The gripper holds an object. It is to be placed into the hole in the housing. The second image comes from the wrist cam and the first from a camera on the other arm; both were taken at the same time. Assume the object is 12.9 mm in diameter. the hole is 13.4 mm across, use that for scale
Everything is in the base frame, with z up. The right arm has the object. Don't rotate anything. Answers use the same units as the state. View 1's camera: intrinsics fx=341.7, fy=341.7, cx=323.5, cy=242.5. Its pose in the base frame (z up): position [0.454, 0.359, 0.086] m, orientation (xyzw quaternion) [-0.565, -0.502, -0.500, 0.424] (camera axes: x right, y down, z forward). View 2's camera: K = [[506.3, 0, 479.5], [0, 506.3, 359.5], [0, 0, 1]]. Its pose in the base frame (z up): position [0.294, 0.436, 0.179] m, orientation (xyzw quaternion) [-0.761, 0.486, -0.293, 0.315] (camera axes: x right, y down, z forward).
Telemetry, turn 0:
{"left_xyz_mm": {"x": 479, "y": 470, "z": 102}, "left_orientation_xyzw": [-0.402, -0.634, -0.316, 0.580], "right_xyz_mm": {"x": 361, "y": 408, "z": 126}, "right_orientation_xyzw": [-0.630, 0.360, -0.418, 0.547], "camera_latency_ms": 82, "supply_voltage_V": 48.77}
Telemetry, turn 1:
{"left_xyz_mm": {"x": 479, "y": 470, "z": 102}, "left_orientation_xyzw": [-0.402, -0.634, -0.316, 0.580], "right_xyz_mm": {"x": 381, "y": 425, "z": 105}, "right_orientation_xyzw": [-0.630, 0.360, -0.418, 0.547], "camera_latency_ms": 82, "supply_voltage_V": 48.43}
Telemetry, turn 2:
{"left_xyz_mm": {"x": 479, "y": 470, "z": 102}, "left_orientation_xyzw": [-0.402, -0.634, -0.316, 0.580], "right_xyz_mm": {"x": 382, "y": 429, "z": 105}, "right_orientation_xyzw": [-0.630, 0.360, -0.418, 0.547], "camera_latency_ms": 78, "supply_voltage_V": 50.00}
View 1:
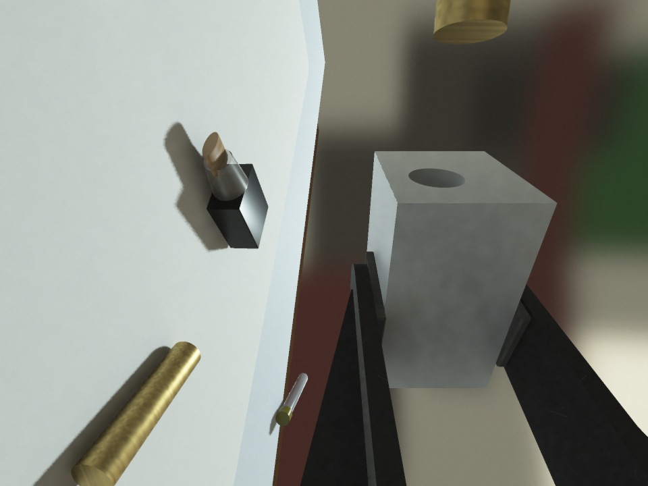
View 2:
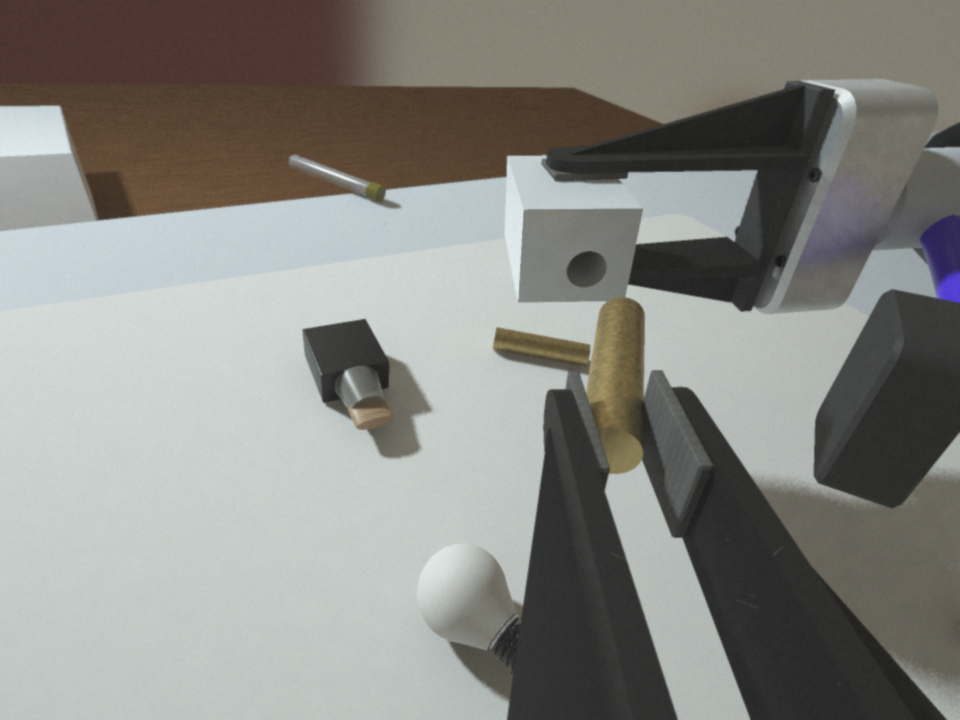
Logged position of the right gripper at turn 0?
{"x": 361, "y": 408, "z": 126}

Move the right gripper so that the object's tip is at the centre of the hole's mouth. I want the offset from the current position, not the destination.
{"x": 26, "y": 15, "z": -2}
